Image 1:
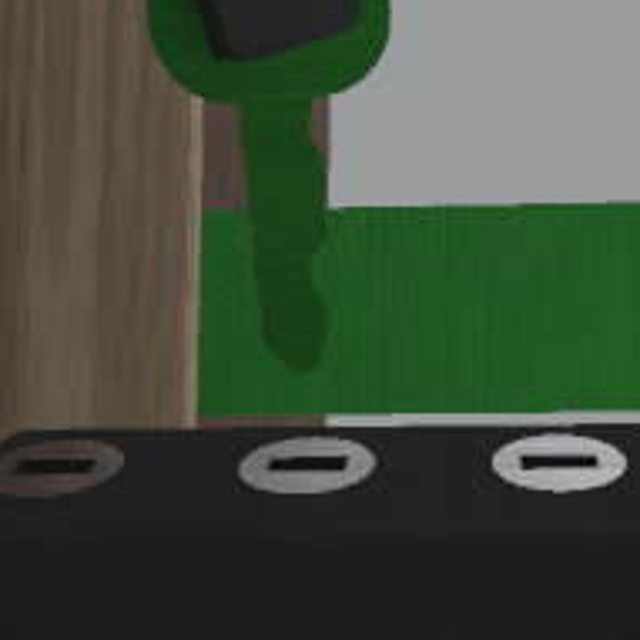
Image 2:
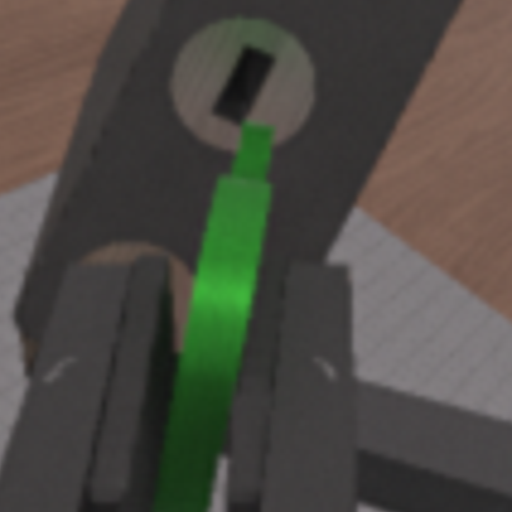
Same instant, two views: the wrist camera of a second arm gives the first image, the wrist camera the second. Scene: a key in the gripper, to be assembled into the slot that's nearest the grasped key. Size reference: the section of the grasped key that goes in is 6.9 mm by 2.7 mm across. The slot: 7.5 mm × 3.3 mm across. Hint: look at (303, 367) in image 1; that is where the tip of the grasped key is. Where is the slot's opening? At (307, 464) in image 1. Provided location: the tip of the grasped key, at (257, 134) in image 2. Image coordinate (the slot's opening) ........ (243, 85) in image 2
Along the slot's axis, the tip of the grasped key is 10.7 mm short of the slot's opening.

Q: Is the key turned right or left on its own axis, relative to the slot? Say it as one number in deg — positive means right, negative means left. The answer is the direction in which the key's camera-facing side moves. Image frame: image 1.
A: +15.5
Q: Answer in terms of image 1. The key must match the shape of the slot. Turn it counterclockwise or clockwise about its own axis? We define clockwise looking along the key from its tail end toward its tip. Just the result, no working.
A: clockwise
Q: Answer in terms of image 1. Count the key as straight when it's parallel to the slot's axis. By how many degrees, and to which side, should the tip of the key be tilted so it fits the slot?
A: 2.7° to the left
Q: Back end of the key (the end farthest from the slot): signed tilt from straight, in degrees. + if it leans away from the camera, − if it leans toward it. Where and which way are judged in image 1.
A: 2.1°
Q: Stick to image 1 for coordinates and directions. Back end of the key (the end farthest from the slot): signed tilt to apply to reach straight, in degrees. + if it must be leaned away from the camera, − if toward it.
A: -2.1°
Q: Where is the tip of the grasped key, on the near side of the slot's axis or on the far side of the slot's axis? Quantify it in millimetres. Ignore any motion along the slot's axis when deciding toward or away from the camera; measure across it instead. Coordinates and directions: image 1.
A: 1.7 mm to the near side
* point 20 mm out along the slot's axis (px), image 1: (298, 266)
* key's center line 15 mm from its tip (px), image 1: (288, 211)
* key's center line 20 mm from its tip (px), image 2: (235, 241)
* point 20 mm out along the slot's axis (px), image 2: (232, 172)
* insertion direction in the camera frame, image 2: [-0.06, -0.25, 0.97]
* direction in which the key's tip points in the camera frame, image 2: [-0.01, -0.28, 0.96]
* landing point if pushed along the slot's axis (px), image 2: (262, 90)
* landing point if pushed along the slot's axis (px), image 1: (308, 472)
